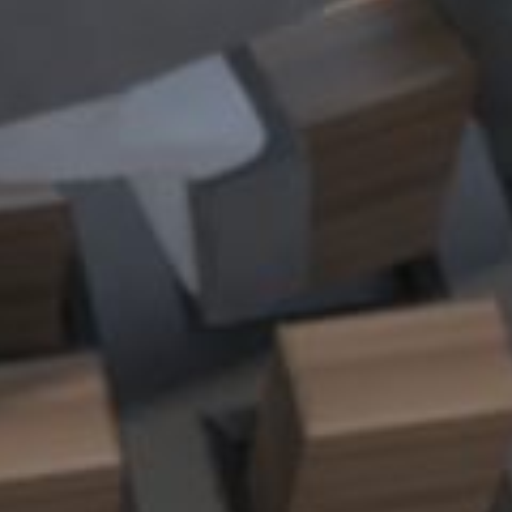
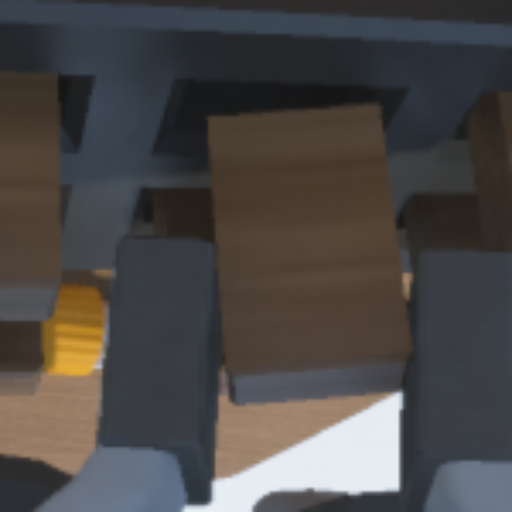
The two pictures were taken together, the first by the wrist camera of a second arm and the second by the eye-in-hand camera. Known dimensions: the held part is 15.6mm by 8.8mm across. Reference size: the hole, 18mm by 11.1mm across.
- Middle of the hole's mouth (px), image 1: (298, 240)
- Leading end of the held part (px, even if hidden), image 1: (320, 242)
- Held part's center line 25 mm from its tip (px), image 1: (357, 50)
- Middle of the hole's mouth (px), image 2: (276, 122)
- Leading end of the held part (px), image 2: (292, 129)
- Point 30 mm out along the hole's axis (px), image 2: (306, 435)
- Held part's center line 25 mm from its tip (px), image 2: (319, 382)
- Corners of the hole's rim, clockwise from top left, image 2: (191, 89), (386, 96), (354, 152), (171, 147)
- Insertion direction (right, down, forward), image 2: [-0.10, -0.88, 0.47]
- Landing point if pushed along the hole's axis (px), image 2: (292, 126)
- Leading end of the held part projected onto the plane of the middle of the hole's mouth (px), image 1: (320, 244)
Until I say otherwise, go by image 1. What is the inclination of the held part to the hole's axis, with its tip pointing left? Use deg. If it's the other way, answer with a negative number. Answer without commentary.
-1
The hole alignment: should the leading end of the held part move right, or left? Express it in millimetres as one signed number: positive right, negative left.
-1.8
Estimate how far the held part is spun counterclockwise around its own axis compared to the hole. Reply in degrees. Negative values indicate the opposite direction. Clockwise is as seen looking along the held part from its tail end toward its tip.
+13
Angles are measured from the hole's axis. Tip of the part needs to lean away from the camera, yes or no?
Yes
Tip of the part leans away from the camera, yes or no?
No
